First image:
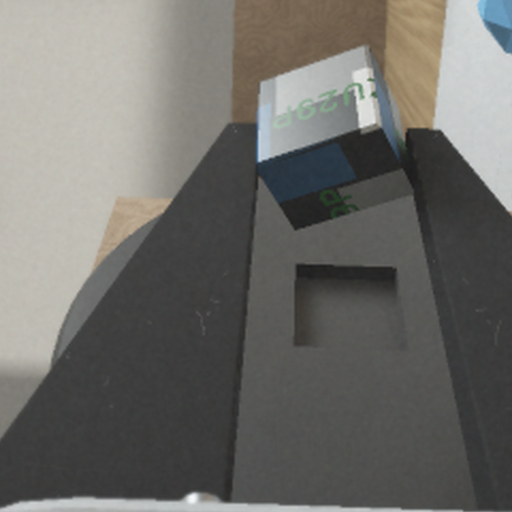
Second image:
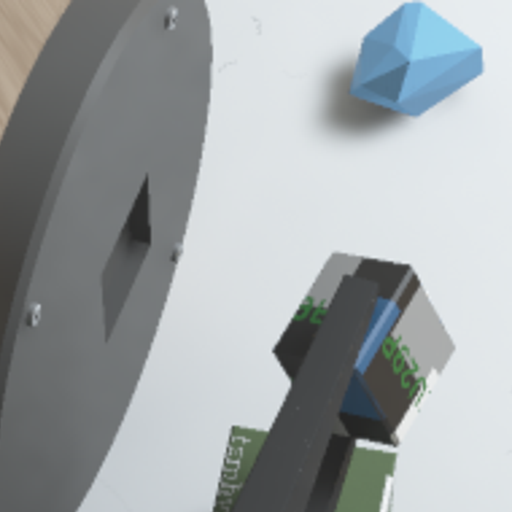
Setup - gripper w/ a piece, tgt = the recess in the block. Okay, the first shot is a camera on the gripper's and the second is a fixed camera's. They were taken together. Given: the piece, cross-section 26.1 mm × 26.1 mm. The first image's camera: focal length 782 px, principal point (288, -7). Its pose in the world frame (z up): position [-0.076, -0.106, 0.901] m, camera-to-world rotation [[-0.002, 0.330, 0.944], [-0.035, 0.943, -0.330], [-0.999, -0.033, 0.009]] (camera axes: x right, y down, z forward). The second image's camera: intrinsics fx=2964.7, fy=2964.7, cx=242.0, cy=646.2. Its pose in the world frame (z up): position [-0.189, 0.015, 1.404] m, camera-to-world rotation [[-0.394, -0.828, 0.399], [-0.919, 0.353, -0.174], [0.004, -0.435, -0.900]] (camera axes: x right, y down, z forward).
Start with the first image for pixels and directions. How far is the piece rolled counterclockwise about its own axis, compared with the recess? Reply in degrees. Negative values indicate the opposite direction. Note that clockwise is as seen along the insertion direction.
0

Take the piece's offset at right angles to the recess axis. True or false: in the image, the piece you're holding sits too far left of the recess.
True

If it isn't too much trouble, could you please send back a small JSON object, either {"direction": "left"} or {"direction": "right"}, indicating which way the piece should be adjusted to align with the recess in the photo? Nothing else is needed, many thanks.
{"direction": "right"}

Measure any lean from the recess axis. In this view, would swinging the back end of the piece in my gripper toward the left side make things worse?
Yes

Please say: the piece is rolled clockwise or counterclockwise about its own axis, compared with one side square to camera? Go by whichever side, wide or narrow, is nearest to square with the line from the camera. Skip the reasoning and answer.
Clockwise

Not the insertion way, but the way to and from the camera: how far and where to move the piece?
6.3 mm farther from the camera

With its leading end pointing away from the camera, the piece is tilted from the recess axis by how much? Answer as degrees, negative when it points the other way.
+12

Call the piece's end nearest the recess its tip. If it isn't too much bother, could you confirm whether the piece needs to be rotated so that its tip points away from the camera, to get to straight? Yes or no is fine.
No
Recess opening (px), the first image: (348, 304)
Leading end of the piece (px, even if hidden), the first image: (350, 168)
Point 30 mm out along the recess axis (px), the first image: (355, 207)
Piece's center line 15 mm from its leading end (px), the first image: (324, 120)
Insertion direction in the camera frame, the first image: [-0.03, 0.91, 0.40]
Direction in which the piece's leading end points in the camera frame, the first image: [0.40, 0.77, 0.49]
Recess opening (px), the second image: (126, 259)
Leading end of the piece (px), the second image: (323, 341)
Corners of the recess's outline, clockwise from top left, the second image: (147, 172), (151, 244), (105, 345), (100, 275)
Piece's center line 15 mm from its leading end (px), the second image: (383, 353)
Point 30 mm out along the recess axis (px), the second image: (262, 301)
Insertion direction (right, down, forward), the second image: [-0.94, -0.31, 0.15]
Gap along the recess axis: 45.3 mm
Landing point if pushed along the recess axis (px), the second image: (115, 276)
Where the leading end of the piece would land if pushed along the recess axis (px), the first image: (339, 323)

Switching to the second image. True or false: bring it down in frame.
False

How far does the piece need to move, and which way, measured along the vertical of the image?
3.9 mm toward the top
